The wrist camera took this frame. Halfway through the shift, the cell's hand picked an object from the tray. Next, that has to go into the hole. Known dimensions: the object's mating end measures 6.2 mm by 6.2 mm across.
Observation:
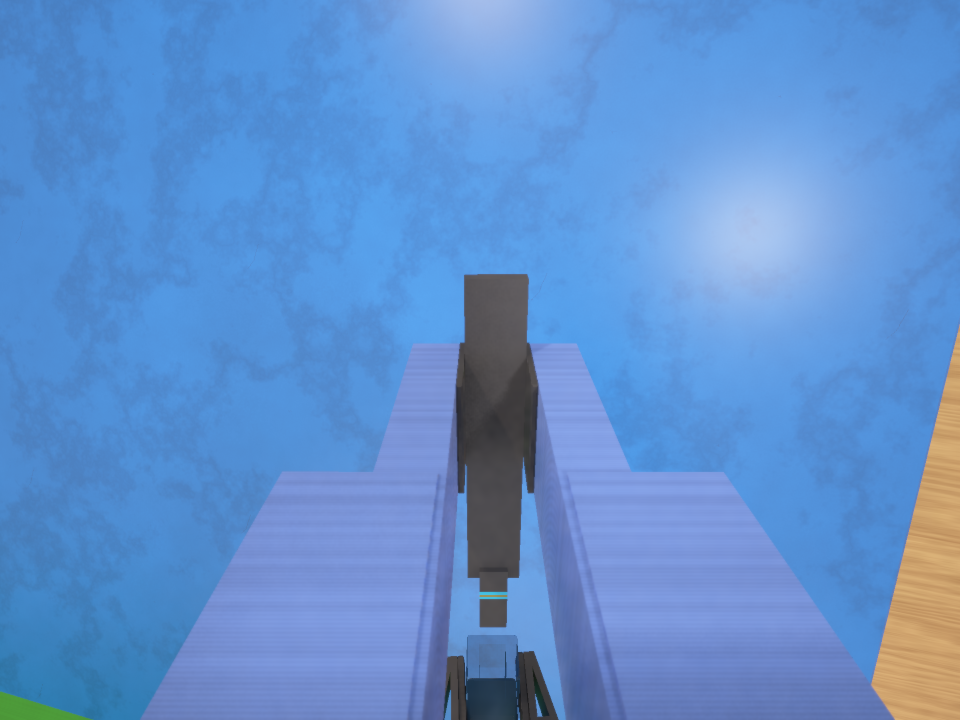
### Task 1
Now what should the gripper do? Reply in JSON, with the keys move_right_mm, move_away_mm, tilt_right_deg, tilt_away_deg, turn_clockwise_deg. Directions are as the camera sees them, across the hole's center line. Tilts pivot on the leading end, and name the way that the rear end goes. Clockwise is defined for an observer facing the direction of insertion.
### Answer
{"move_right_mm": 0.0, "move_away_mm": 0.0, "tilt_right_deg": 0, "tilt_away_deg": 0, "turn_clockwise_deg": 0}
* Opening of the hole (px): [492, 655]
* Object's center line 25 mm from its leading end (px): [493, 531]
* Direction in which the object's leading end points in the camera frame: [0.00, 0.92, 0.39]
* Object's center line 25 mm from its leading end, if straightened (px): [493, 531]
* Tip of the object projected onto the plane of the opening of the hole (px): [492, 655]
